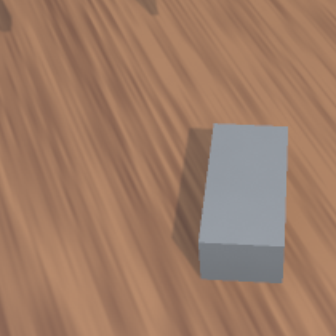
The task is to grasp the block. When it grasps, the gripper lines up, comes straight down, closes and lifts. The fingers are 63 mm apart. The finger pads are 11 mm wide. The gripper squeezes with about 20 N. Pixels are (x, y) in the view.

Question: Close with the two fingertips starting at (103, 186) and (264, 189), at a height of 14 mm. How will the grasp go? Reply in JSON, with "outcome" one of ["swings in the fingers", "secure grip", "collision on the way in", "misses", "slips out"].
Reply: {"outcome": "collision on the way in"}
